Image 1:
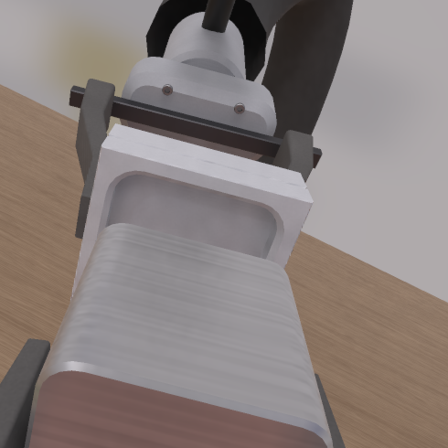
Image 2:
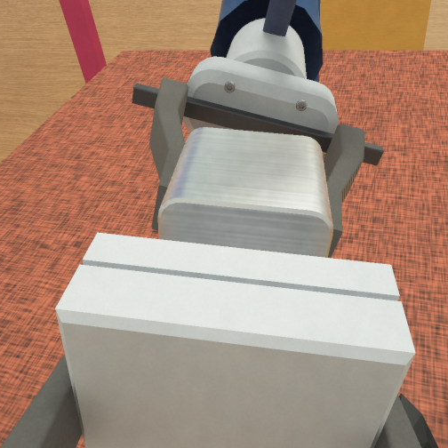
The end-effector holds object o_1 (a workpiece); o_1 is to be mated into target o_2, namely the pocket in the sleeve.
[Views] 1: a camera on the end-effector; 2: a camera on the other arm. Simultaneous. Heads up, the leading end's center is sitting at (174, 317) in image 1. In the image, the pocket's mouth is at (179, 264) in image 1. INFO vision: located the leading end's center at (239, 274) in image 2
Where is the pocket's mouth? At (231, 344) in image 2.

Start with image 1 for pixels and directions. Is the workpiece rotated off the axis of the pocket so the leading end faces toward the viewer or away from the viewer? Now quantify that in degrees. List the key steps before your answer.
If it were straight, the workpiece would be seen about 38° from end-on
It's seen about 38° from end-on
Its tail end leans 38 - 38 = 0°
Answer: 0°

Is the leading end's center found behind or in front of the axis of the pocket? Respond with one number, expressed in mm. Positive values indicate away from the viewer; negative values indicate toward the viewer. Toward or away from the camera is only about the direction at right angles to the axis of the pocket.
0.0

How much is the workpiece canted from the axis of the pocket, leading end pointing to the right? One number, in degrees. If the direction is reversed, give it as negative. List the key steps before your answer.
Leading end at (174, 317)
30 mm back along its center line: (165, 412)
If it were straight, that would be at (164, 411)
The difference has a component of 0.9 px to the right
At about 5.03 px/mm, that's 0.9 / 5.03 = 0.2 mm
Its tail end leans asin(0.2 / 30) = 0° that way
Answer: 0

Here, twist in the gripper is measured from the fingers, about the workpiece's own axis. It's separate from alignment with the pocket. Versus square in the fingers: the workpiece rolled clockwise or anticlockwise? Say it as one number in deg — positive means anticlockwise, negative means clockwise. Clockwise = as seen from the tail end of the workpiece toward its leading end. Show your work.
Across its leading end, its midline runs from (88, 295) to (260, 340)
Square in the fingers, that would run from (86, 307) to (263, 328)
So it's rolled about 10° clockwise
Answer: -10
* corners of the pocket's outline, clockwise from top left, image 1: (117, 170), (285, 215), (232, 344), (87, 306)
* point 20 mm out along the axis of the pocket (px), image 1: (175, 303)
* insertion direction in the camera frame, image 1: [0.10, -0.44, 0.89]
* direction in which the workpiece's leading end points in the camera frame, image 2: [-0.12, 0.57, -0.81]
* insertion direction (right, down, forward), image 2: [-0.12, 0.57, -0.81]
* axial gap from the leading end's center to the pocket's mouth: 25.9 mm
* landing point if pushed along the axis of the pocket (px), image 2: (230, 344)
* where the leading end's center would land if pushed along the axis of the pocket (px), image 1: (180, 264)
